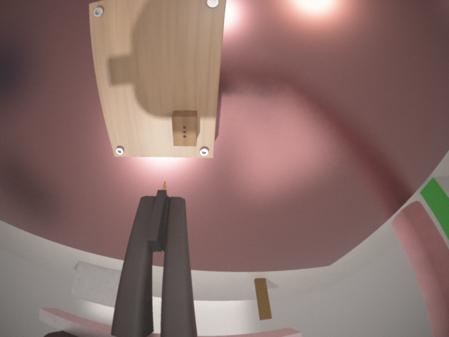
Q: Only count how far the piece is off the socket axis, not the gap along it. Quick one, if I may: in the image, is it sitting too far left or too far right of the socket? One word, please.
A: left
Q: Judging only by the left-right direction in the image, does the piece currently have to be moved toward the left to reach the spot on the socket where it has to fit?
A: No
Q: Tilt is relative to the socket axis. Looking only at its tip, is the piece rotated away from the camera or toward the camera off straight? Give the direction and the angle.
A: Away from the camera, 2°
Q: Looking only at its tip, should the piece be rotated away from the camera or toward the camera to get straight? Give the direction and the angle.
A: Toward the camera, 2°
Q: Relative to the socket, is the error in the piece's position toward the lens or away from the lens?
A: Away from the lens
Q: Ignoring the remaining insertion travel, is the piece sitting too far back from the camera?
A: Yes.
